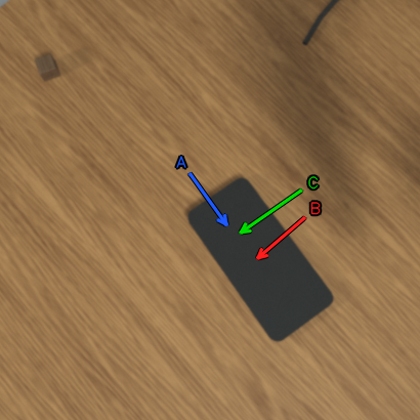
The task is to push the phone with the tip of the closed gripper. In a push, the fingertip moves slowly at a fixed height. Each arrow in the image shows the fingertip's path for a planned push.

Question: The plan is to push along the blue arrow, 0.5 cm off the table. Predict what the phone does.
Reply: It slides along with almost no turn.
